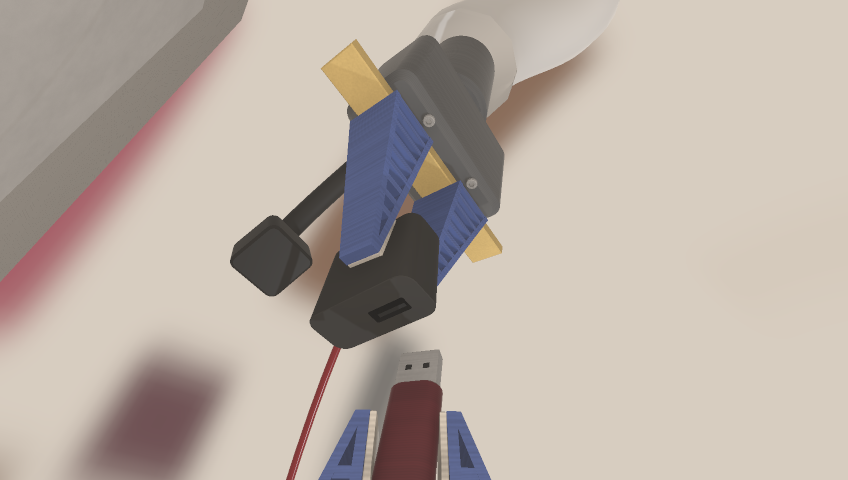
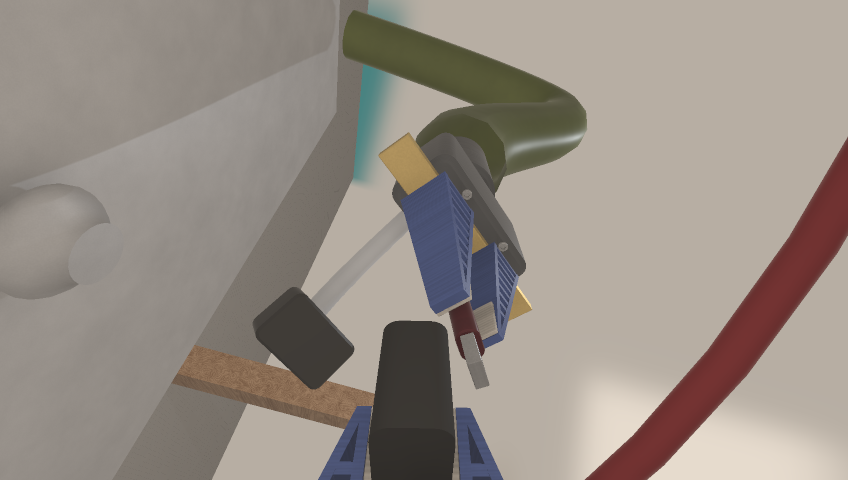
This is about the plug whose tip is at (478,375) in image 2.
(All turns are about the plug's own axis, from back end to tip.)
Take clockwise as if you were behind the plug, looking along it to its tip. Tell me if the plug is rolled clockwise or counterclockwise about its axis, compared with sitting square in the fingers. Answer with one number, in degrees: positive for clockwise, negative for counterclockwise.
-18
